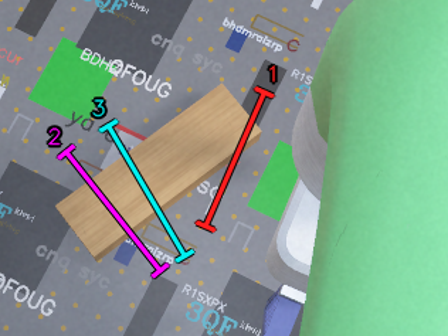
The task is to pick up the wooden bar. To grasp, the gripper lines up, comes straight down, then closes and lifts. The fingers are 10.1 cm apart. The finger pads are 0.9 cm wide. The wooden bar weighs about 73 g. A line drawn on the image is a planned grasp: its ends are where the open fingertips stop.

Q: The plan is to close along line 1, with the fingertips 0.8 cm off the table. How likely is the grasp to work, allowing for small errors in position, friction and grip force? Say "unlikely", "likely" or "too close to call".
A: unlikely
